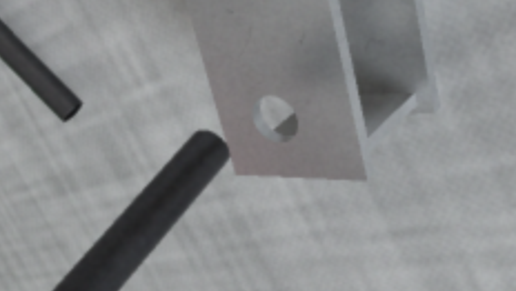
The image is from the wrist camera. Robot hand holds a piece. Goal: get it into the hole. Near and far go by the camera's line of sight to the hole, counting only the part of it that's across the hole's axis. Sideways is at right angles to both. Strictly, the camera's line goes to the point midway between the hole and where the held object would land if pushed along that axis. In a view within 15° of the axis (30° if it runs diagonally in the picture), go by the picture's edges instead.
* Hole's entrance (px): [274, 119]
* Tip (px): [209, 148]
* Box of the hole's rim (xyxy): [252, 96, 297, 142]
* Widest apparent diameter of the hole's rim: 52 px
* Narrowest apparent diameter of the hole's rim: 40 px
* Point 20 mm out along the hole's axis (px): [219, 165]
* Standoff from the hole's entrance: 0.019 m
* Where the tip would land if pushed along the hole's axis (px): [264, 104]
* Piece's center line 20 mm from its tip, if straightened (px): [146, 199]

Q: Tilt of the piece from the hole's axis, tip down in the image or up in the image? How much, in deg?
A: 7.6 degrees up
